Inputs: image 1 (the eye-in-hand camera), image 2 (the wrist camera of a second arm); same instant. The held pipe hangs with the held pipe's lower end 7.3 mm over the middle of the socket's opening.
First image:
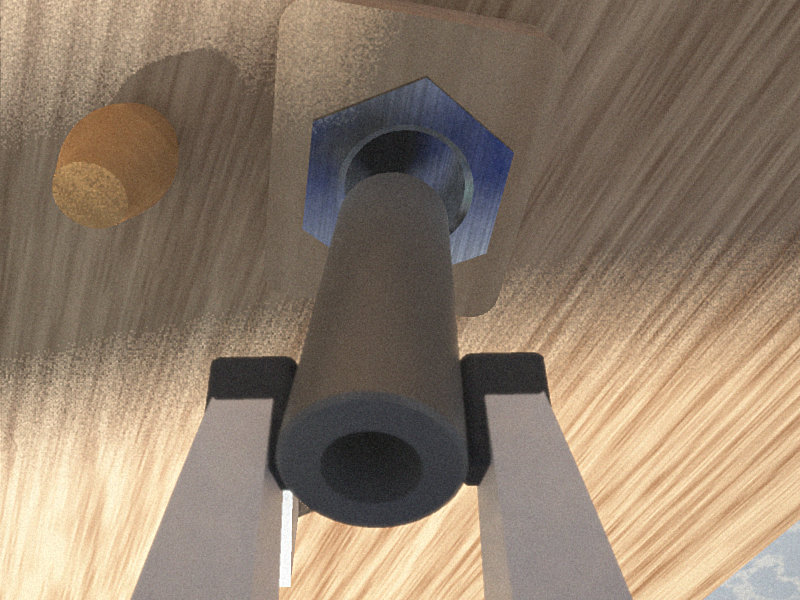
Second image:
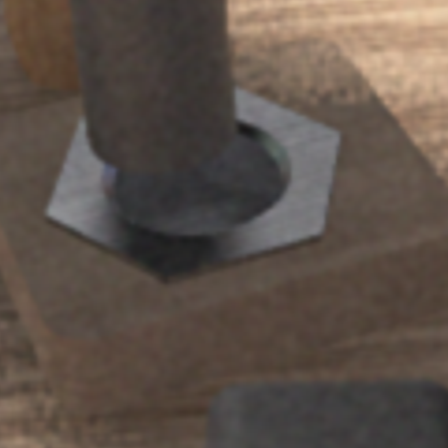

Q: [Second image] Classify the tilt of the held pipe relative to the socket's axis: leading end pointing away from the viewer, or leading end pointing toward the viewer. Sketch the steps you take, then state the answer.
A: If it were straight, the held pipe would be seen about 53° from end-on
It's seen about 57° from end-on
Its rear end leans 57 - 53 = 4° away from the viewer, so its leading end points toward the viewer
Answer: toward
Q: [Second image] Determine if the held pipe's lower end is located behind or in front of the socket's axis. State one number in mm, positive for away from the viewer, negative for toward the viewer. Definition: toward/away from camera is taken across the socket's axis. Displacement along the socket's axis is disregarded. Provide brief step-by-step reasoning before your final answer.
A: The second image: leading end at (162, 131), socket at (196, 172)
The first image: leading end at (393, 225), socket at (405, 192)
Let g be the gap along the axis, d the offset away from the second image's camera, and s the offset to the right in the second image
s ≈ -4.4 mm
In the second image it looks 6.2 mm out along the axis: 0.78 g + 0.62 d + 0.01 s = 6.2
In the first image it looks -3.0 mm across the axis (right is positive): -0.84 d + 0.54 s = -3.0
Solving: g = 7.4 mm, d = 0.7 mm
Answer: +0.7
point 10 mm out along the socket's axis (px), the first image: (407, 214)
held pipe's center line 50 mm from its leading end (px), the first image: (377, 397)
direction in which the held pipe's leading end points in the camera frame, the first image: [0.03, -0.53, 0.84]
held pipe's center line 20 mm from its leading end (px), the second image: (149, 7)
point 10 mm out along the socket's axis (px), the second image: (192, 116)
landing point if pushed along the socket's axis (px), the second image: (165, 171)
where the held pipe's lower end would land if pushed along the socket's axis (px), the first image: (392, 208)
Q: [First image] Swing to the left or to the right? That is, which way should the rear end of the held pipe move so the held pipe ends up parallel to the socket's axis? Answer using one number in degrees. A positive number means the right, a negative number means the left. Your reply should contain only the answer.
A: +4
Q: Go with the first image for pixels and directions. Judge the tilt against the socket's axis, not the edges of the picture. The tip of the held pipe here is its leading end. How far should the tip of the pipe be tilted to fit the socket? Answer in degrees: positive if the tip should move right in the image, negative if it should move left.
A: -4°
